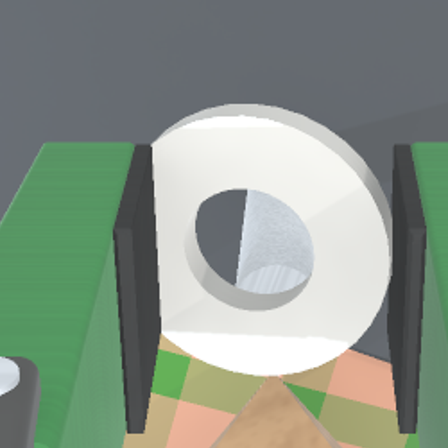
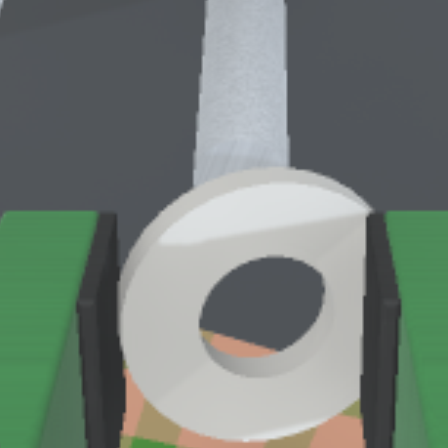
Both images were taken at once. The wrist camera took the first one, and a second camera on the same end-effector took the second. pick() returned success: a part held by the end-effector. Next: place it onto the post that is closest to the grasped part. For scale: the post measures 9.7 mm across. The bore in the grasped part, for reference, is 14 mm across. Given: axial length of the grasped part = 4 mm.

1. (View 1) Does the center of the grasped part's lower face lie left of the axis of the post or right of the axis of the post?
Left
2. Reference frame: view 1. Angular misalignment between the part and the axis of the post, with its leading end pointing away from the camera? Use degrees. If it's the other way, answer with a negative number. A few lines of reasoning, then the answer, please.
Leading end at (258, 235)
10 mm back along its center line: (233, 275)
If it were straight, that would be at (255, 263)
The difference has a component of 14.6 px away from the camera
At about 9.52 px/mm, that's 14.6 / 9.52 = 1.5 mm
Its back end leans asin(1.5 / 10) = 9° that way, so its leading end points toward the camera
Answer: -9
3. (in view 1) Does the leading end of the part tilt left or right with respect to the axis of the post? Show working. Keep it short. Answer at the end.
Leading end at (258, 235)
10 mm back along its center line: (233, 275)
If it were straight, that would be at (255, 263)
The difference has a component of 22.1 px left
At about 10.02 px/mm, that's 22.1 / 10.02 = 2.2 mm
Its back end leans asin(2.2 / 10) = 13° that way, so its leading end points right
Answer: Right
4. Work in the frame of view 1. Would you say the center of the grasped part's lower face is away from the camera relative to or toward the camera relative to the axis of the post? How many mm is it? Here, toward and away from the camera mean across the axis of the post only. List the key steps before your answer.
View 1: leading end at (258, 235), post at (276, 305)
View 2: leading end at (258, 299), post at (240, 180)
Let g be the gap along the axis, d the offset away from view 1's camera, and s the offset to the right in view 1
s ≈ -2.4 mm
In view 1 it looks -7.5 mm out along the axis: 0.33 g + 0.94 d + 0.02 s = -7.5
In view 2 it looks 12.1 mm out along the axis: 0.54 g - 0.84 d - 0.02 s = 12.1
Solving: g = 6.5 mm, d = -10.2 mm
Answer: Toward, 10.2 mm
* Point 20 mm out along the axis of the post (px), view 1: (274, 373)
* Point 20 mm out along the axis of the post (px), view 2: (237, 301)
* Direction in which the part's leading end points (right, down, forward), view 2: [-0.23, -0.48, 0.85]
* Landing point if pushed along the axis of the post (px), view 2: (259, 262)
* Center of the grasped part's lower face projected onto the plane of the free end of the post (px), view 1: (259, 218)
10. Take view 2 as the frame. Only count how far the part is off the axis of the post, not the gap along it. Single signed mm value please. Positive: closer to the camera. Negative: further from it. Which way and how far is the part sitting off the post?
-10.3
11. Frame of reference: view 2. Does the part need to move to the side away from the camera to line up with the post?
No
